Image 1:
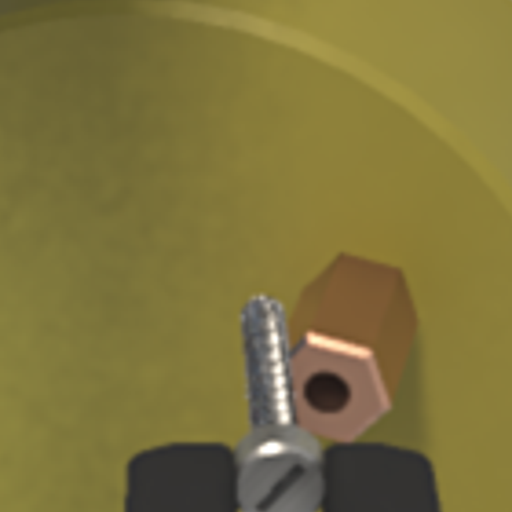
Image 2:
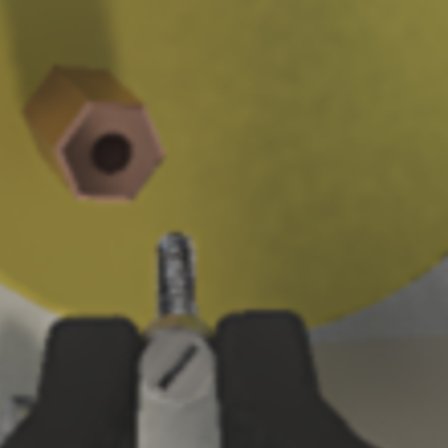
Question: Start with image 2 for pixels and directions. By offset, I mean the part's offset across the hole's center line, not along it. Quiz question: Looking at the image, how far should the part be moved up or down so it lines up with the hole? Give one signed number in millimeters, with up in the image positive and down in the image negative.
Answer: +7 mm
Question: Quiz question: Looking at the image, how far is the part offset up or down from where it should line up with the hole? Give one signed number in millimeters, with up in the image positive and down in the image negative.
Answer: -7 mm
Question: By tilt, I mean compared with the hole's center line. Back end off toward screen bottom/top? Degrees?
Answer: Toward screen bottom, 3°
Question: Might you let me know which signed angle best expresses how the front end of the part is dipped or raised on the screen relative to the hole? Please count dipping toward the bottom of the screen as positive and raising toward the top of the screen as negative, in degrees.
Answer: -3°
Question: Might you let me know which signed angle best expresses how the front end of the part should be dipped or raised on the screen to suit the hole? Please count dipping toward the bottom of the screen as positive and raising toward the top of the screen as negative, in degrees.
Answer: +3°
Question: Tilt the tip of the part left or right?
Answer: Left
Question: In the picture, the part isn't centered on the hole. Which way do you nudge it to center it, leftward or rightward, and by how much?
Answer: Leftward, 4 mm
